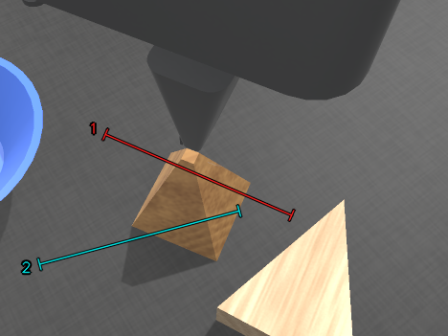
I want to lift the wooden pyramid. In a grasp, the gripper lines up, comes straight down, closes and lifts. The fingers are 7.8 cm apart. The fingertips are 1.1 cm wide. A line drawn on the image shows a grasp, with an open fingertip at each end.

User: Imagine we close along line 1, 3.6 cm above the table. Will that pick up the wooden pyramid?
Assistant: Yes.
